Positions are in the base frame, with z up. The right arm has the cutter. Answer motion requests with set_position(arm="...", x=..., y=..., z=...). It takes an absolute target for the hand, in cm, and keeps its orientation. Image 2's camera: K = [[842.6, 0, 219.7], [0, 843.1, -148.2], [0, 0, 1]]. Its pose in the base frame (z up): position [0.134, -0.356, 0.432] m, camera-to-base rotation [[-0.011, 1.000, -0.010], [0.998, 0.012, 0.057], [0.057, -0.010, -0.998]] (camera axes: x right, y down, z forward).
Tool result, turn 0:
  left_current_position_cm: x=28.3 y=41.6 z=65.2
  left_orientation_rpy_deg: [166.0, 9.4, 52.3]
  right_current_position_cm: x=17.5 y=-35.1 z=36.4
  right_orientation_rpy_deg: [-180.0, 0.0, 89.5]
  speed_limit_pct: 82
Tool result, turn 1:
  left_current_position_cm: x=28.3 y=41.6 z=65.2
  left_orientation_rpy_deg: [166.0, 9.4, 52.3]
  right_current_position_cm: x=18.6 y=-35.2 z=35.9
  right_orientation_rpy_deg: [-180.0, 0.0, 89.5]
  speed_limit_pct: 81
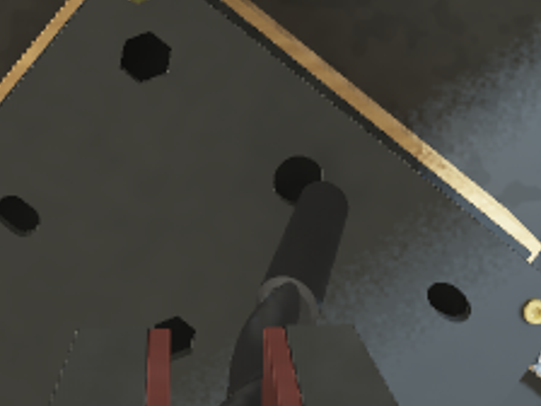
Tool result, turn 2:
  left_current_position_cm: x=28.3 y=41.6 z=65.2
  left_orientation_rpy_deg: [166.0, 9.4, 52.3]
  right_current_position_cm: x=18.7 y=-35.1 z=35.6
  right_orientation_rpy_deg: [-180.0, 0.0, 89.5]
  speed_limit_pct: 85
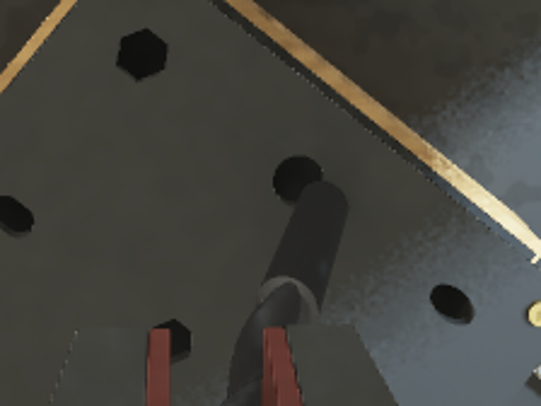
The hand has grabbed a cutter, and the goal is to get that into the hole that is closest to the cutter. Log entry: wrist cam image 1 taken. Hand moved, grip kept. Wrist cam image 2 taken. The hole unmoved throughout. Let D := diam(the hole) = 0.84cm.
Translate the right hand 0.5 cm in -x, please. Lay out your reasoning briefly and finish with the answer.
Now at x=18.7 y=-35.1 z=35.6
Move by x=-0.5 y=0.0 z=0.0
x: 18.7 - 0.5 = 18.2
y: -35.1 + 0.0 = -35.1
z: 35.6 + 0.0 = 35.6
Answer: set_position(arm="right", x=18.2, y=-35.1, z=35.6)

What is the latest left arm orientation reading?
[166.0, 9.4, 52.3]

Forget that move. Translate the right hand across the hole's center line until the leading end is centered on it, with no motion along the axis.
set_position(arm="right", x=18.4, y=-35.5, z=35.6)
